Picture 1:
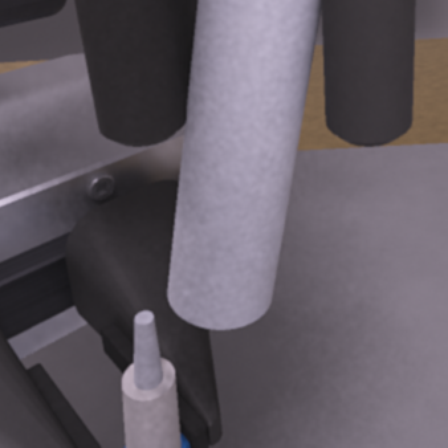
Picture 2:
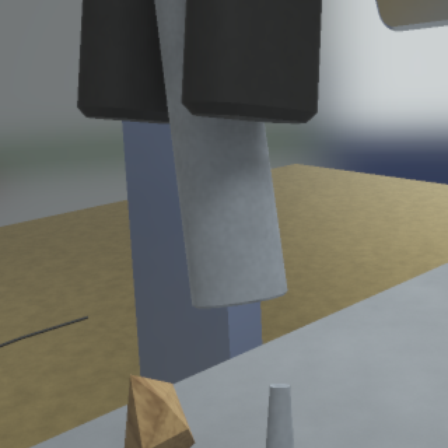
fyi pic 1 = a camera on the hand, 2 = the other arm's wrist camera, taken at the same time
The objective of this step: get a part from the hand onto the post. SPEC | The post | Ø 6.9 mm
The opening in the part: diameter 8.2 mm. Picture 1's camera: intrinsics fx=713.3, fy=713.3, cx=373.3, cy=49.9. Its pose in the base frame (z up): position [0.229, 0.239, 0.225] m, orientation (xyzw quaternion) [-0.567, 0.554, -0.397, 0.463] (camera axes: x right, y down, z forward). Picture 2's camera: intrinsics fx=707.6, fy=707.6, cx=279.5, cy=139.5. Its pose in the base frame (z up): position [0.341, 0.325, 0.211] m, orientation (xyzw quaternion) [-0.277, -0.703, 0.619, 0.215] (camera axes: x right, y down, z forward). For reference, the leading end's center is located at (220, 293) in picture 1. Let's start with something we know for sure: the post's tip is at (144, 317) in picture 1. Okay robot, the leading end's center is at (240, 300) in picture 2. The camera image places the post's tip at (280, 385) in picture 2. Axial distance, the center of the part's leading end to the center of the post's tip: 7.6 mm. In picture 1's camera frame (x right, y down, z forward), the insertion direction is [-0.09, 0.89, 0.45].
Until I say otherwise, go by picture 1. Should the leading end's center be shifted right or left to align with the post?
left

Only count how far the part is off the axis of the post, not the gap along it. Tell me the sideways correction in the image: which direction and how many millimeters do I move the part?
Left, 8 mm

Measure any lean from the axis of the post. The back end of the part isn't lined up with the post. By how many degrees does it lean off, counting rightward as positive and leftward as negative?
+7°

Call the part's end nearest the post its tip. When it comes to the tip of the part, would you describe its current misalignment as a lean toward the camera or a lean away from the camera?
Toward

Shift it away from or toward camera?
Away
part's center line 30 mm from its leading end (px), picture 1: (256, 34)
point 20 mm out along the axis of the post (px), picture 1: (133, 177)
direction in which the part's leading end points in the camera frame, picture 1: [-0.19, 0.92, 0.35]
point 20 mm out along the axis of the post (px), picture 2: (280, 187)
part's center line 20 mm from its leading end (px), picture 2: (217, 128)
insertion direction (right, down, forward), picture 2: [0.00, 0.99, -0.12]
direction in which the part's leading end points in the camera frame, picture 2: [0.14, 0.98, -0.11]
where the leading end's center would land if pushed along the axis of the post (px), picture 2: (240, 368)
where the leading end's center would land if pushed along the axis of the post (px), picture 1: (220, 343)

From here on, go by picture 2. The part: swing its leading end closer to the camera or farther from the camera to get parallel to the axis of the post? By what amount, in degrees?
0°

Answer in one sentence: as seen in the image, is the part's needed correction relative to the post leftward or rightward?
Its needed correction is rightward.

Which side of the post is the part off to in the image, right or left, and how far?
Left, 4 mm

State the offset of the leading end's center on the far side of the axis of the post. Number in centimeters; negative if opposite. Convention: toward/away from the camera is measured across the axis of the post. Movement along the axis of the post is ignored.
0.9
